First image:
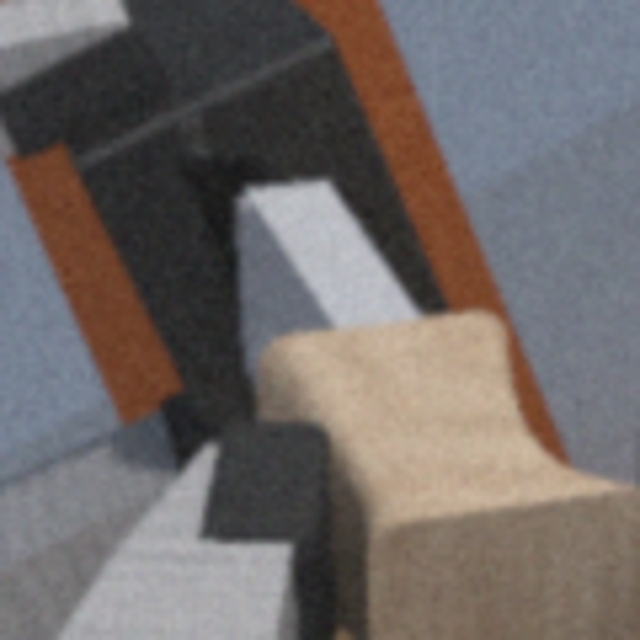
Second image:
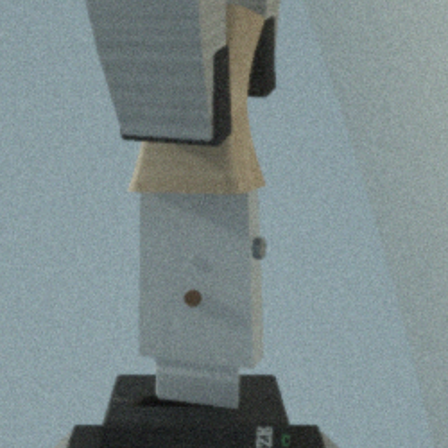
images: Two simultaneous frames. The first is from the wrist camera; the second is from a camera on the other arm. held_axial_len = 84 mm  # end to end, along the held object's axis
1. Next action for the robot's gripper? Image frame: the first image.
Roll the held object 21° counterclockwise, as seen from its back end. Shift the held object 1.8 mm left and 5.1 mm up in the image. Then slide it straight in.
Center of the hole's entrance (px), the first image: [252, 235]
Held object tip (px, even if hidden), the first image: [272, 279]
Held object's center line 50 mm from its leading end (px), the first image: [394, 468]
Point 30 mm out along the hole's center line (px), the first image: [321, 335]
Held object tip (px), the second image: [201, 397]
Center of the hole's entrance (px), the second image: [177, 398]
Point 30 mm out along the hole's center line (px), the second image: [176, 269]
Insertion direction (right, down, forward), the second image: [0.00, 0.95, 0.32]
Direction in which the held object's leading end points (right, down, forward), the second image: [0.01, 0.94, 0.33]
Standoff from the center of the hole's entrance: 0.3 mm
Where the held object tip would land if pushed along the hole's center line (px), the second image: [201, 398]
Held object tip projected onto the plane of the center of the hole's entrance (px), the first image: [271, 278]

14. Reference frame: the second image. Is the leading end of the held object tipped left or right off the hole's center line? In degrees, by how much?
Right, 1°

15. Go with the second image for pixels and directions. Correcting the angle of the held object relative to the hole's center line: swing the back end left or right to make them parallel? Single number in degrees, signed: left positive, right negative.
-1

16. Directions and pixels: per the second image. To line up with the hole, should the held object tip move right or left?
Left

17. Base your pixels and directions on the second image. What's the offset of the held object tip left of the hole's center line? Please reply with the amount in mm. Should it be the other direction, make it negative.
-5.4
